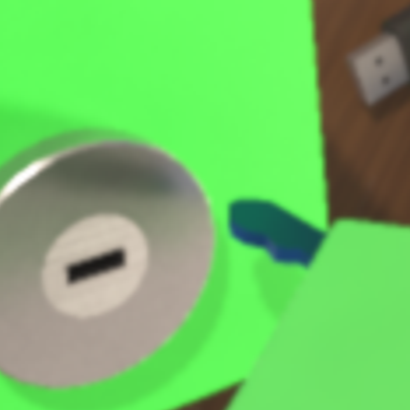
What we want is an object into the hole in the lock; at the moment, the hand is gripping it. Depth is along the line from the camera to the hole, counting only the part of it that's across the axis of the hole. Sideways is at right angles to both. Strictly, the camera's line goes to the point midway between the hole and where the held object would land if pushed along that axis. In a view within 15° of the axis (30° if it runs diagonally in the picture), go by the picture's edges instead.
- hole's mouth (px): [96, 265]
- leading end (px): [233, 208]
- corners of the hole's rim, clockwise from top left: [64, 264], [124, 245], [126, 266], [67, 286]
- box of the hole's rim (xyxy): [64, 245, 126, 286]
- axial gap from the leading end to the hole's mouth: 3.7 mm
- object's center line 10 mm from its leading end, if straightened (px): [269, 234]
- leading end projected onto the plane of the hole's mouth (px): [221, 199]
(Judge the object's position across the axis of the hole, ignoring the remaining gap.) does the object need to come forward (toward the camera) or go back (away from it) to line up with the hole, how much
forward, 7.1 mm
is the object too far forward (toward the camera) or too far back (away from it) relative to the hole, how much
too far back, 7.1 mm
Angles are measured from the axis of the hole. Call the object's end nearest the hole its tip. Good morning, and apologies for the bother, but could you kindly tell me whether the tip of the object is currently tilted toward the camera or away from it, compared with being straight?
Toward
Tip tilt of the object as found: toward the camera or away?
As found, the tip is tilted 18° toward the camera.
